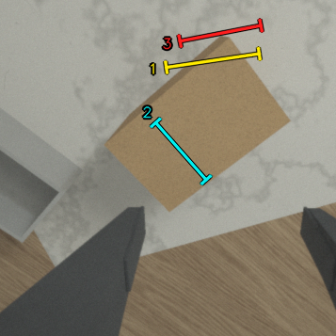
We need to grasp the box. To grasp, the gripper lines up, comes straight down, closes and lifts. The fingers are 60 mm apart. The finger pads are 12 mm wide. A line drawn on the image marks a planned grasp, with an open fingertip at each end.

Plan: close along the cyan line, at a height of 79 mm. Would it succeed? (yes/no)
no
